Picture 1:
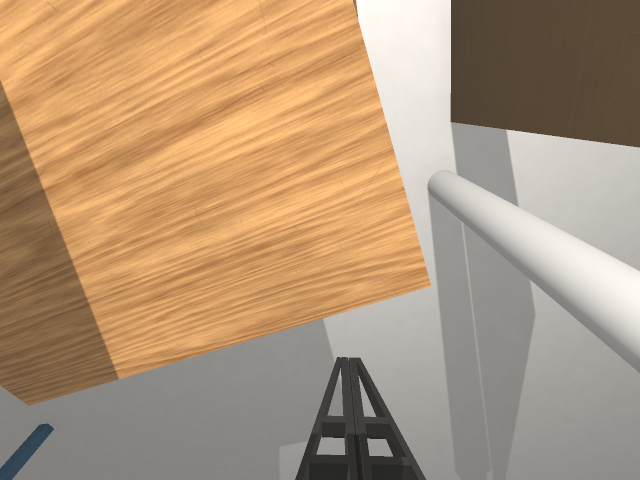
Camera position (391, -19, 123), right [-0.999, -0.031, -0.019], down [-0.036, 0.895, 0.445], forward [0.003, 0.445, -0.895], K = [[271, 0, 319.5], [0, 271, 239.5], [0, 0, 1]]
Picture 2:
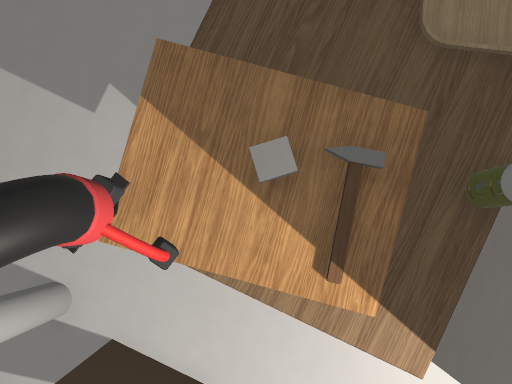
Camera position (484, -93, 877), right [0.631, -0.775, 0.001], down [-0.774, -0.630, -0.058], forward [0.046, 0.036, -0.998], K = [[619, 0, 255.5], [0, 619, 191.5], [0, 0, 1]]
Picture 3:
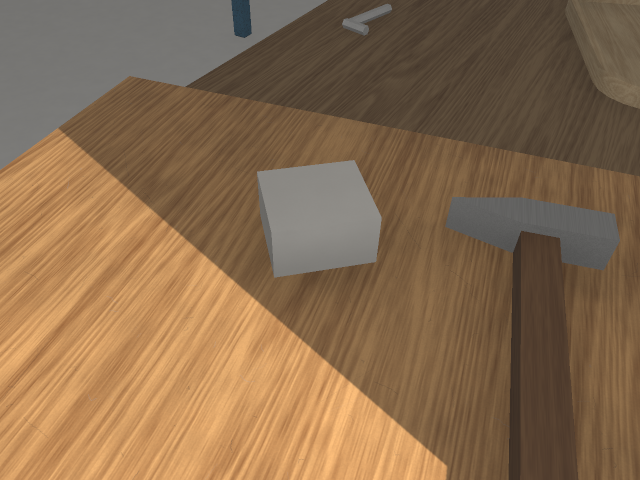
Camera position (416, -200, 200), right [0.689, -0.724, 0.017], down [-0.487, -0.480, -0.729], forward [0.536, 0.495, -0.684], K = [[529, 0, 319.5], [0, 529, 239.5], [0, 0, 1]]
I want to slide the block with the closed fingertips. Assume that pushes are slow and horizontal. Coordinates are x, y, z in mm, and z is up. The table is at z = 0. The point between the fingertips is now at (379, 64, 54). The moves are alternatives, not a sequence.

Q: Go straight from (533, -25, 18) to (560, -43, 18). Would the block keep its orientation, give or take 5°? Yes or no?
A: Yes

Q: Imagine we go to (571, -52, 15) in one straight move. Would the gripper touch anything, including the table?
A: Yes.

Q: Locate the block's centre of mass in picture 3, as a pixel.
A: (315, 216)

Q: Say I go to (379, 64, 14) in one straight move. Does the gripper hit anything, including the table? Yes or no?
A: No

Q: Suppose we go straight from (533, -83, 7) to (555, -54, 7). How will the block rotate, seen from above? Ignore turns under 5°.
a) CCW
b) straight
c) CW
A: c

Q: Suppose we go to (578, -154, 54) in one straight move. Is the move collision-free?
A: Yes

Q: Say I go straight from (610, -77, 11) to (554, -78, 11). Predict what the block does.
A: It slides, and turns clockwise by about 45° (seen from above).

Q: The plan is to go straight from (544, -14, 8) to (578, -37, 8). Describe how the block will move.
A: It slides, and turns clockwise by about 35° (seen from above).

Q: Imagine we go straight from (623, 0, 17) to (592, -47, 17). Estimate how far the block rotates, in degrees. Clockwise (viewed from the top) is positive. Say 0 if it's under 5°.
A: 11

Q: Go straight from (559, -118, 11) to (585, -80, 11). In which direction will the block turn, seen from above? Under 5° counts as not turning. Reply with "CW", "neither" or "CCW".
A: CCW

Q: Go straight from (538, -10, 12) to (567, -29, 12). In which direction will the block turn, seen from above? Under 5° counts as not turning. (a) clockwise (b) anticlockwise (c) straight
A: a
